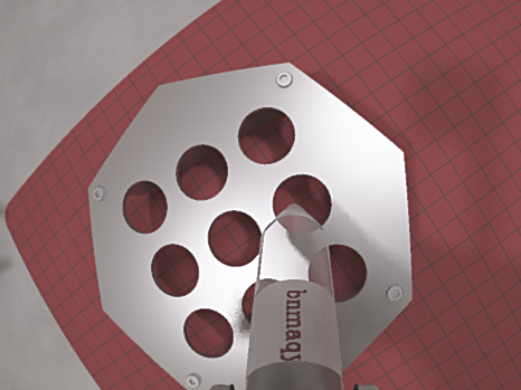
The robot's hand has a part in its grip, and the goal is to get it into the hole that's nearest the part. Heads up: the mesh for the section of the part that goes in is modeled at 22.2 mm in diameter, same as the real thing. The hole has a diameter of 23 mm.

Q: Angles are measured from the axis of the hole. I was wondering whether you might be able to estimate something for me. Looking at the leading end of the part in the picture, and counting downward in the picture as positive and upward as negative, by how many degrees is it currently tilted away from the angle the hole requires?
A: -31°
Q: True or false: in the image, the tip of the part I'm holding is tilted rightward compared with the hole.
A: False
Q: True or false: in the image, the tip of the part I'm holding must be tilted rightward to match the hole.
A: True
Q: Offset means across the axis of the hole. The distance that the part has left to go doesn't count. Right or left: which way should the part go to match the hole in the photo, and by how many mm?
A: Right, 2.4 mm
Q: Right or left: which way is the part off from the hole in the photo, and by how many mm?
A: Left, 2.4 mm
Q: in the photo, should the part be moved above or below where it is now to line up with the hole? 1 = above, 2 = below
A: 1
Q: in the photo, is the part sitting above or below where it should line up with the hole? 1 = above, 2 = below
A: 2
